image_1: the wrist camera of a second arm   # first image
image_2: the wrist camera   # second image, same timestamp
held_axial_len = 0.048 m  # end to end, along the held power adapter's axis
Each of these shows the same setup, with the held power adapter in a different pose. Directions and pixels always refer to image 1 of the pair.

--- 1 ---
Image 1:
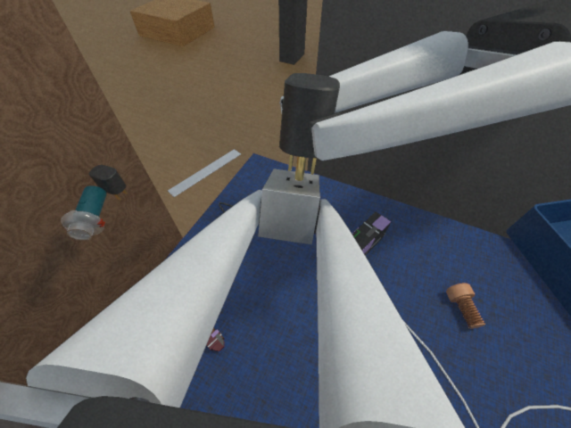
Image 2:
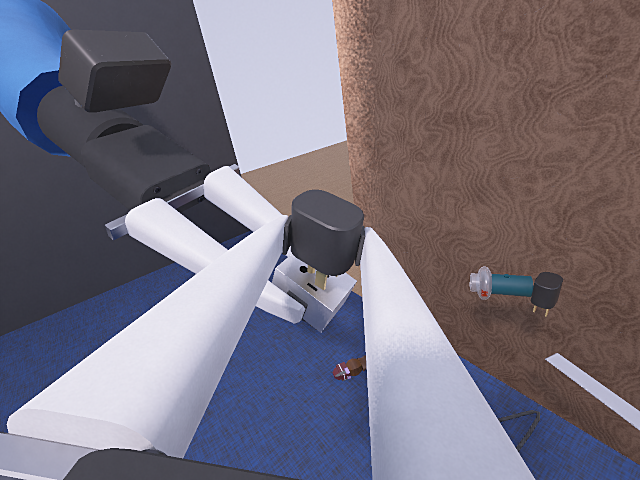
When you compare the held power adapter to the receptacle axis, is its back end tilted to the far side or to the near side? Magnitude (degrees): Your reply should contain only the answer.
near side, 11 degrees
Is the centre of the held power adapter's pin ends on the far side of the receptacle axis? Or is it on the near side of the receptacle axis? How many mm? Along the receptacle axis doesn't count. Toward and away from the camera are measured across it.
far side, 4.5 mm
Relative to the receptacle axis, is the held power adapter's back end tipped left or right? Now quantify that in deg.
0 degrees
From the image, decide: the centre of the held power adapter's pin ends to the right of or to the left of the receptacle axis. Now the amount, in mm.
0.0 mm
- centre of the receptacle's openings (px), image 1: [299, 183]

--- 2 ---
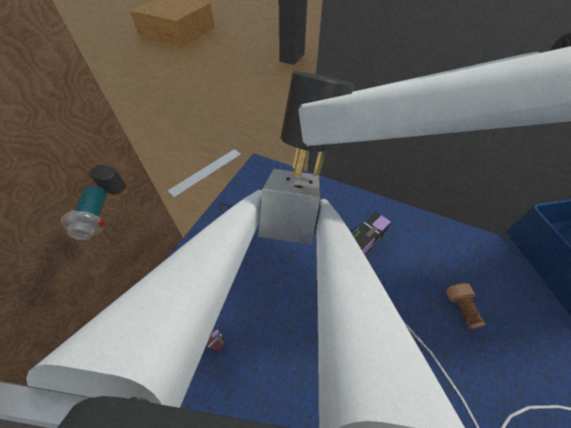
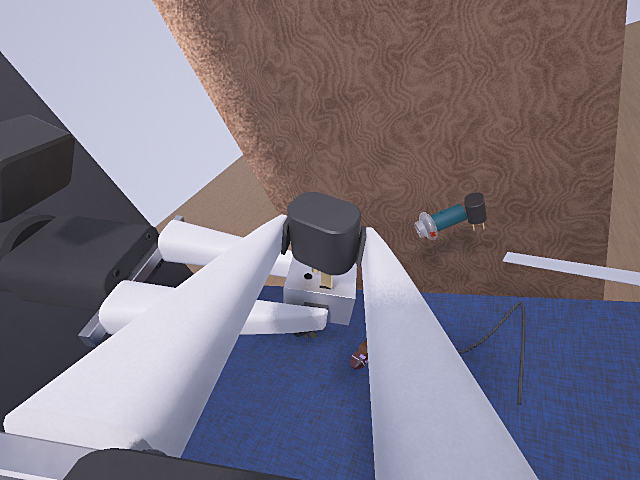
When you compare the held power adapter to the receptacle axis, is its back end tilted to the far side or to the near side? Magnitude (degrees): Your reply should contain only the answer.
near side, 5 degrees
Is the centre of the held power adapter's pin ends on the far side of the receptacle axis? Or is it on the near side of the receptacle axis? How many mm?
far side, 3.4 mm
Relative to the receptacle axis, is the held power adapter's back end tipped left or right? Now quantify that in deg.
right, 5 degrees
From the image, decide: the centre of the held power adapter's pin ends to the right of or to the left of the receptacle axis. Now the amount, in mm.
right, 0.9 mm
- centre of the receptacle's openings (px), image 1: [299, 183]

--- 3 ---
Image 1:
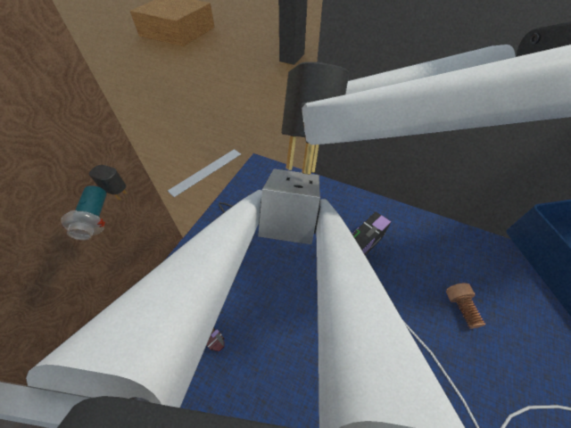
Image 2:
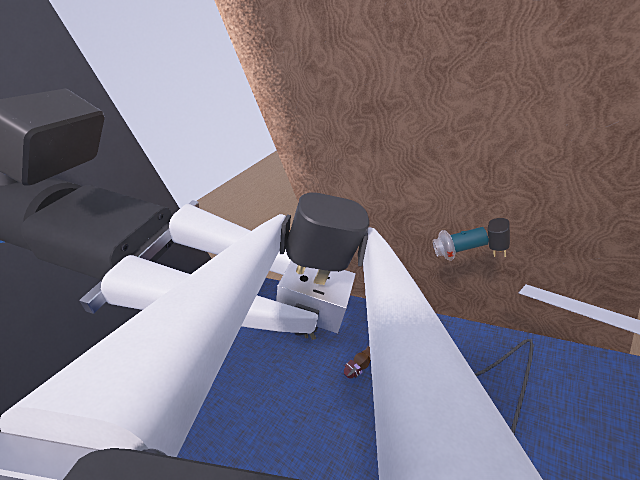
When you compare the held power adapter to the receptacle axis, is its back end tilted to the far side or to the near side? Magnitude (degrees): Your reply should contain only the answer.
far side, 8 degrees
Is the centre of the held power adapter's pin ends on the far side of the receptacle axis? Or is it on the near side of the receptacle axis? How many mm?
near side, 2.8 mm
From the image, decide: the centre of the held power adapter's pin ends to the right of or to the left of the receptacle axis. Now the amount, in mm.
right, 1.2 mm
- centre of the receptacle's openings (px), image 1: [299, 183]

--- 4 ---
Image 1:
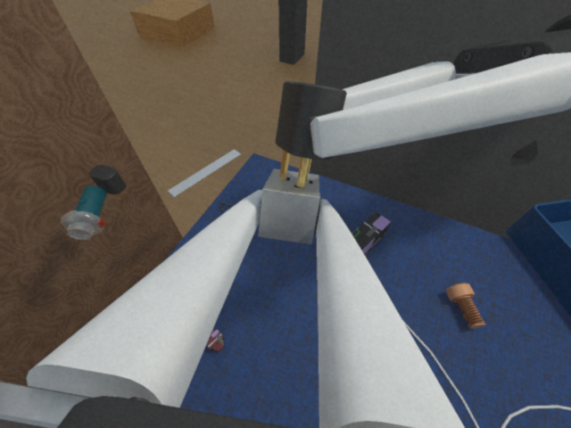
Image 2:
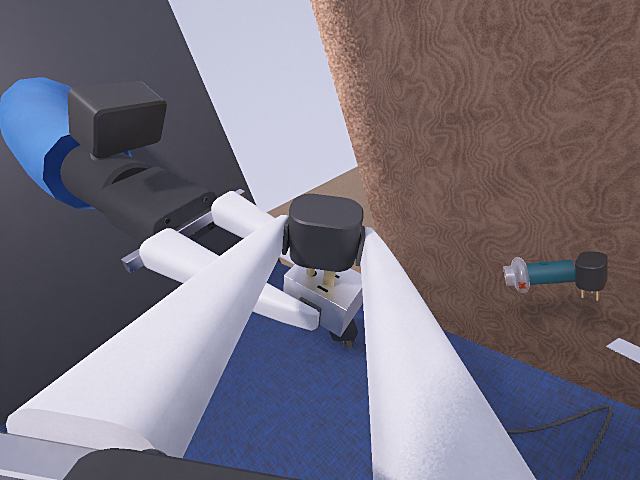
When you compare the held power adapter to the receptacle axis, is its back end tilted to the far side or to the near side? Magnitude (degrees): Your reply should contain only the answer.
0 degrees
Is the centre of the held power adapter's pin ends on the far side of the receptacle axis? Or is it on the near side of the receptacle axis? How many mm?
near side, 1.2 mm
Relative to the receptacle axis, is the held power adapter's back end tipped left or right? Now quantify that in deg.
right, 2 degrees
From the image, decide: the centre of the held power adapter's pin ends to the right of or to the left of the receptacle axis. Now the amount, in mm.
left, 1.4 mm
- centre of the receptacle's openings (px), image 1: [299, 183]

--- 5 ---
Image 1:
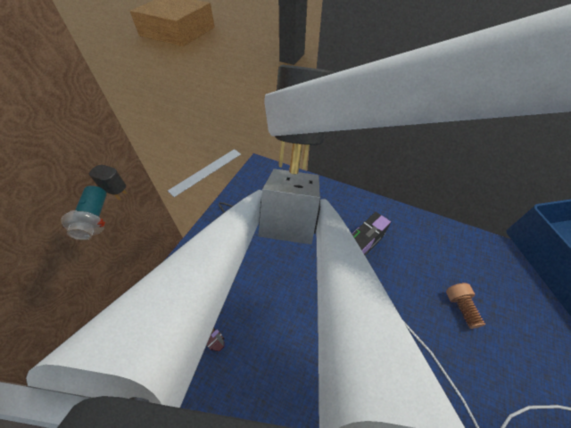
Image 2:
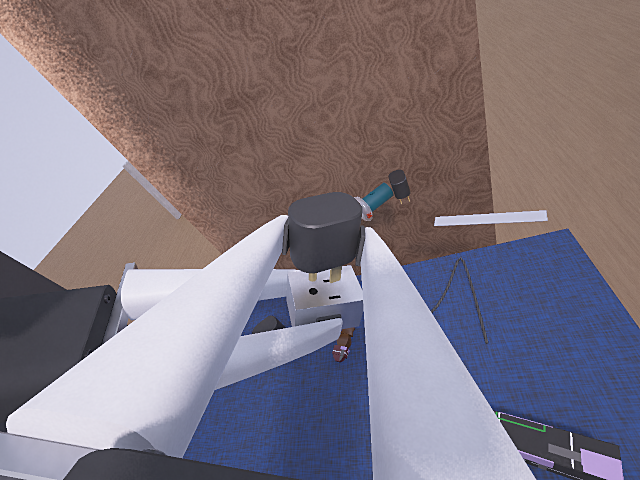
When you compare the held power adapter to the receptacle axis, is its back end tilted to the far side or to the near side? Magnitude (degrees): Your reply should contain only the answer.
near side, 3 degrees
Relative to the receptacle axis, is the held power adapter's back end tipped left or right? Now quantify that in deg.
0 degrees
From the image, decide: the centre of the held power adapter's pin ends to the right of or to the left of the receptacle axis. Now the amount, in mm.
left, 4.4 mm
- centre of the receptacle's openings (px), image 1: [299, 183]

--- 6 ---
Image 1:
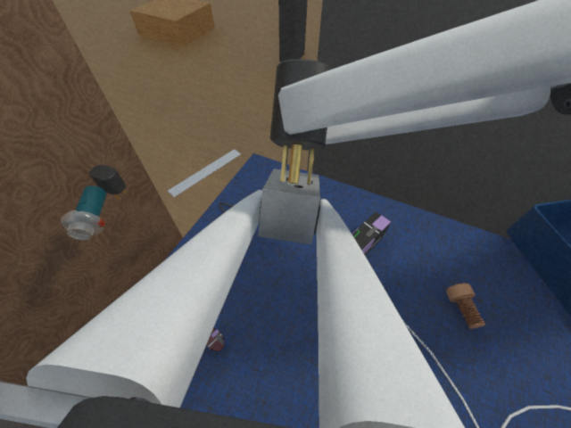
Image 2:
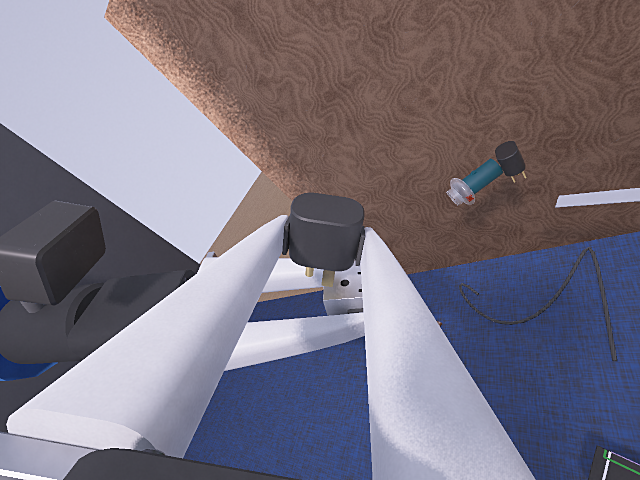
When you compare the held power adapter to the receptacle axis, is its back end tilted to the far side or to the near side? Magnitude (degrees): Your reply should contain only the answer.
far side, 16 degrees
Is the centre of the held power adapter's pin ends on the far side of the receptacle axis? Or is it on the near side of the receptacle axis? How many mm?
near side, 19.8 mm
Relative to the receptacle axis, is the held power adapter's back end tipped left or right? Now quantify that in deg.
left, 2 degrees
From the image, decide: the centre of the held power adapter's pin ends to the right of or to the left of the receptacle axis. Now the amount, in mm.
left, 2.2 mm
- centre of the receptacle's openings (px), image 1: [299, 183]
